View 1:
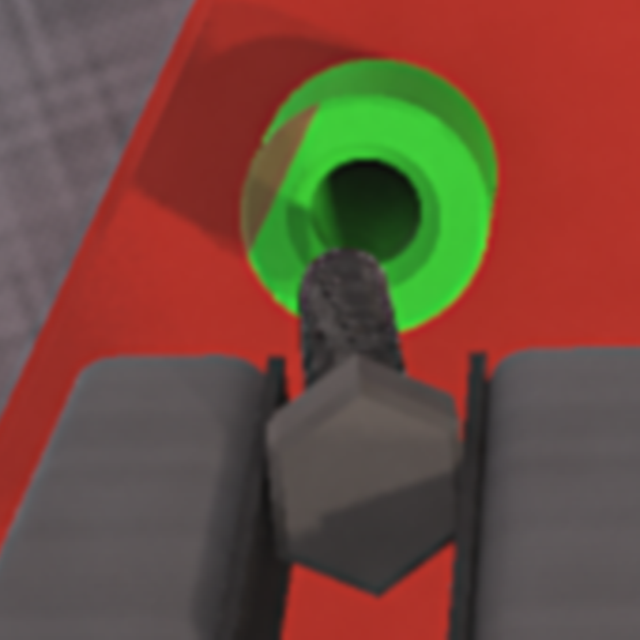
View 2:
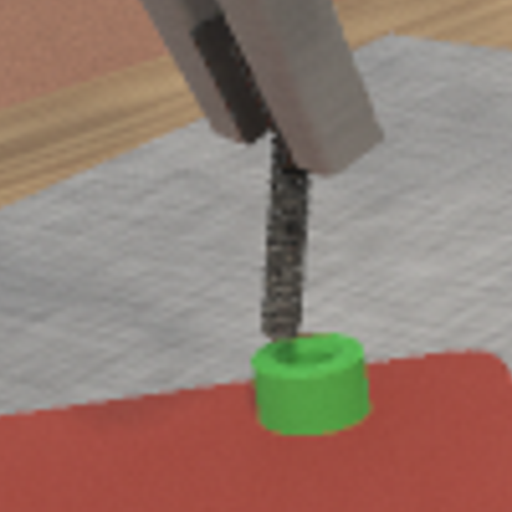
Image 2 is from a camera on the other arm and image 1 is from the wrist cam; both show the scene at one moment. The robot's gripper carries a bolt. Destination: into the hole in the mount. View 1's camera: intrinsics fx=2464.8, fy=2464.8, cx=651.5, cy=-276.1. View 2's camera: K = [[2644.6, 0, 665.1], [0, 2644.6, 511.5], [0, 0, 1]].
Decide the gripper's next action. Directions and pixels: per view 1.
Tilt the bolt's back end 6 deg to the left and 9 deg away from the viewer, pivoting on its tip. Move the bolt 3.1 mm toward the viewer. Then push it straight in.
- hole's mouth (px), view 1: (363, 218)
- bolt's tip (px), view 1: (343, 290)
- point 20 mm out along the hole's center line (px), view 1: (317, 351)
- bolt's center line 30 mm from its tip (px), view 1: (364, 453)
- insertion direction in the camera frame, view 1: [-0.01, -0.12, 0.99]
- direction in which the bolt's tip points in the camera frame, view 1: [-0.15, 0.00, 0.99]
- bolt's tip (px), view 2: (280, 332)
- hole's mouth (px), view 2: (307, 352)
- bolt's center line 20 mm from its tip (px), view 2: (290, 181)
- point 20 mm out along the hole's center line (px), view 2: (288, 198)
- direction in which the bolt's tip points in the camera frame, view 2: [-0.13, 0.87, 0.48]
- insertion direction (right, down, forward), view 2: [0.05, 0.89, 0.45]
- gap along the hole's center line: 3.3 mm
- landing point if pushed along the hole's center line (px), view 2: (283, 357)
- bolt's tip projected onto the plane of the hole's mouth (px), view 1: (350, 270)
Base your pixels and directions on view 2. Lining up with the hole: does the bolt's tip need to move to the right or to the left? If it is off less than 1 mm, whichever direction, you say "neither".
right
